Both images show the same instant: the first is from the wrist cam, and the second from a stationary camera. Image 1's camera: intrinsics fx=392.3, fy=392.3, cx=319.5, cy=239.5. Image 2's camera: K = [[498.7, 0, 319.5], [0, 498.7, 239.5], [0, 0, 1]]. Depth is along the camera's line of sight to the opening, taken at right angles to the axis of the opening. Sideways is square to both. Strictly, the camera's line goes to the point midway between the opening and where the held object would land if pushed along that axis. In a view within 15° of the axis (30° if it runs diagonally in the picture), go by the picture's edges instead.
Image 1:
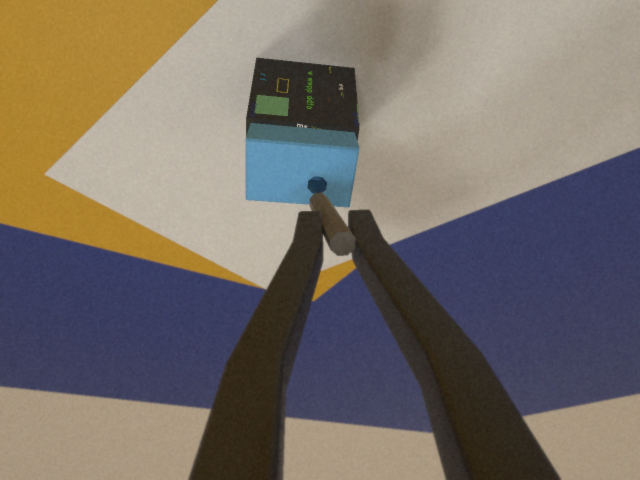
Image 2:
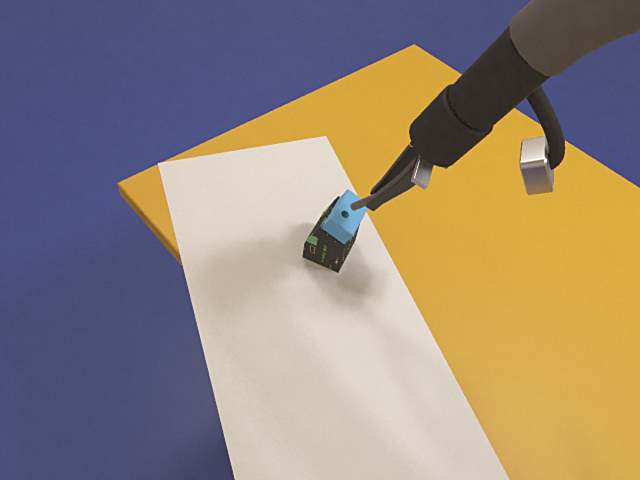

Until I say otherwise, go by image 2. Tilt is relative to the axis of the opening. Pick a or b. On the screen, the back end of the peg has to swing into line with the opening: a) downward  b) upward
b
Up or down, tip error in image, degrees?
Up 14.8°
